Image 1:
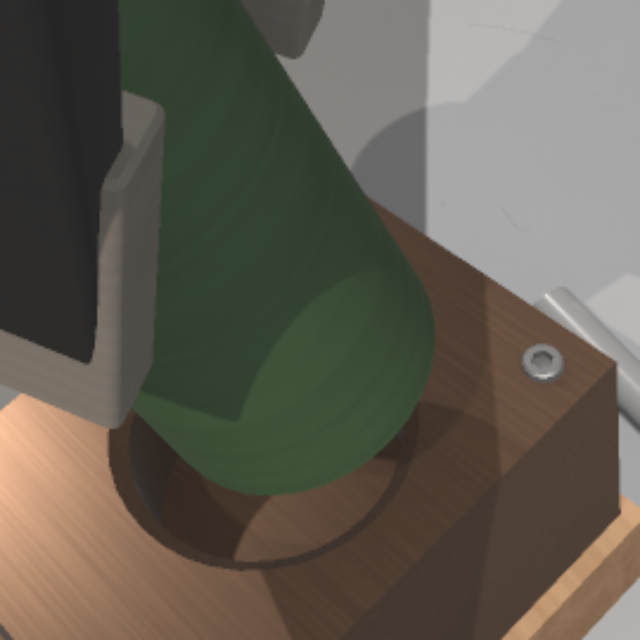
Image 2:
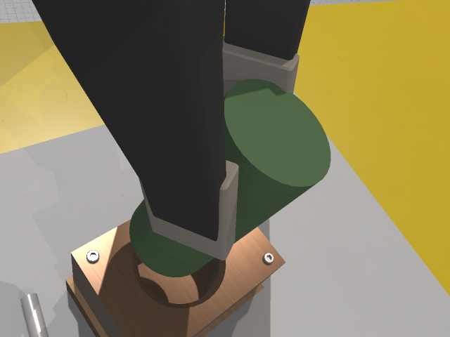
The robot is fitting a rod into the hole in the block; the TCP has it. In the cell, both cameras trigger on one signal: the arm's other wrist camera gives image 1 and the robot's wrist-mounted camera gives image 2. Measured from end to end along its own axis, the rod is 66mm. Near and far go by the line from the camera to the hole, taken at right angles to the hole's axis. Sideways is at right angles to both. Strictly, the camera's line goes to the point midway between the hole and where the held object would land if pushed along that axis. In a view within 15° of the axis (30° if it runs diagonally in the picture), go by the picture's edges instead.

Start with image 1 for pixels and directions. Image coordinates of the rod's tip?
(291, 355)
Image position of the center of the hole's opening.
(259, 421)
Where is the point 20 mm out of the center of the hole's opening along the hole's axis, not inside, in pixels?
(223, 319)
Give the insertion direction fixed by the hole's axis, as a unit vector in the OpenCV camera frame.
[0.25, 0.68, 0.69]
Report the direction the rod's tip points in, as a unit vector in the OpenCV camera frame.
[0.47, 0.59, 0.65]
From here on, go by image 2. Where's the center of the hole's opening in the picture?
(180, 260)
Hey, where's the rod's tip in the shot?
(171, 234)
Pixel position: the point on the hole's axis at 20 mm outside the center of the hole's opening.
(191, 240)
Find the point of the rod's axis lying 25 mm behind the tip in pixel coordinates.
(203, 203)
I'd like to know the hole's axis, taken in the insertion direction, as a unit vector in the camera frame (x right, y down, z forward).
[-0.27, 0.52, 0.81]
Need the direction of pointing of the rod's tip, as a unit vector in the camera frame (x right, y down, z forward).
[-0.49, 0.50, 0.72]
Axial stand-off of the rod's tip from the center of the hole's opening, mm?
16.3 mm
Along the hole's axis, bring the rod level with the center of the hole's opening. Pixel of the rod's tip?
(164, 250)
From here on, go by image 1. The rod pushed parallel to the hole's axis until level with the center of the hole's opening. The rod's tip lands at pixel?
(317, 437)
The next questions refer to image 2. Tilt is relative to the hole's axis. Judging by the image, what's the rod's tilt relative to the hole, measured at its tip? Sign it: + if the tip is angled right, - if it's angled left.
-12°
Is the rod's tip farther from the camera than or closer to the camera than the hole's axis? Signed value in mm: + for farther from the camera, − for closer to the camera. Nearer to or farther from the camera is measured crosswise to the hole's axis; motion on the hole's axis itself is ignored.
0.6
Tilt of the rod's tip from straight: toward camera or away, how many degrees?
Toward, 7°
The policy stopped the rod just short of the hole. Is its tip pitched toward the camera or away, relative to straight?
Its tip is pitched toward the camera.
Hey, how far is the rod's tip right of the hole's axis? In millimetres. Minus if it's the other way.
-7.0
